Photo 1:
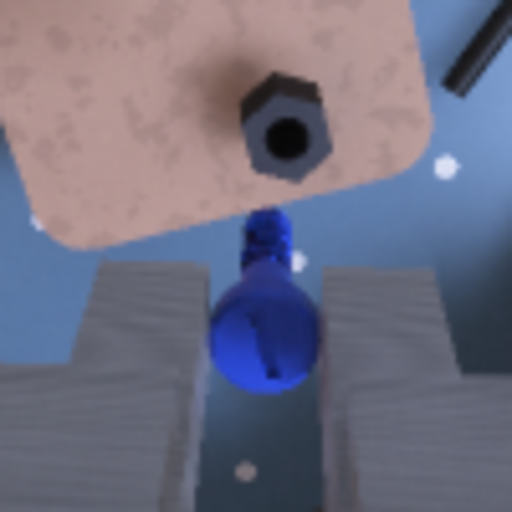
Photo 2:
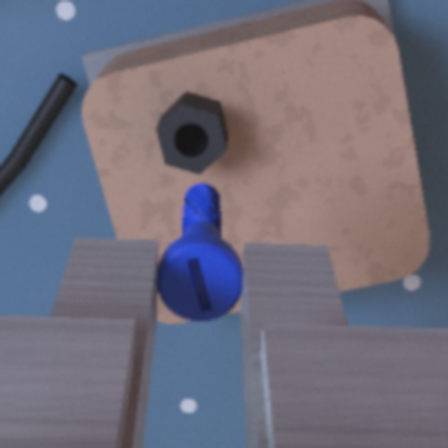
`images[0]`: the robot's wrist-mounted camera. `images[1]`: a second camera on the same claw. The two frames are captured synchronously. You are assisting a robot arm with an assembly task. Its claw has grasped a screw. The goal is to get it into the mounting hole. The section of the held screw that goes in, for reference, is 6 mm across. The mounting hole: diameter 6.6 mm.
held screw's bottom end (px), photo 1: (267, 229)
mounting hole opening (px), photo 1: (287, 139)
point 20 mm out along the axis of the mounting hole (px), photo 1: (295, 188)
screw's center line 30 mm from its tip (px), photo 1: (264, 333)
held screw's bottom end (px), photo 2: (202, 200)
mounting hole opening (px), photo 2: (191, 140)
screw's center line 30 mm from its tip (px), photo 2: (200, 276)
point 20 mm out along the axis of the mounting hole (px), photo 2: (183, 171)
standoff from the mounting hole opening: 34.8 mm
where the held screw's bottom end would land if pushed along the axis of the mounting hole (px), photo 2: (213, 142)
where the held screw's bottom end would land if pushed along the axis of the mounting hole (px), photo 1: (258, 138)
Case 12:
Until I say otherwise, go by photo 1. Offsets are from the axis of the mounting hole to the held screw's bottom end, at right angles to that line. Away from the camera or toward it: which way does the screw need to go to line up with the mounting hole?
away
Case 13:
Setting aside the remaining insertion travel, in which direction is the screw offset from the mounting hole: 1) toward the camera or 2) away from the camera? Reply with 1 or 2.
1
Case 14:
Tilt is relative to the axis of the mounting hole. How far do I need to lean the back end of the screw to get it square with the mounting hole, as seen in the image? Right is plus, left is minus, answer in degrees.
3°
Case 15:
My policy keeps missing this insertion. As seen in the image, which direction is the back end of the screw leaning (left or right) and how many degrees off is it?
Left, 3 degrees
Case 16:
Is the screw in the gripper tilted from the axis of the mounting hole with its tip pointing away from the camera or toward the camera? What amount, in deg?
away, 2°
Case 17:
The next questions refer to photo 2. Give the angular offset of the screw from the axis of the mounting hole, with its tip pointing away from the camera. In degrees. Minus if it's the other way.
-1
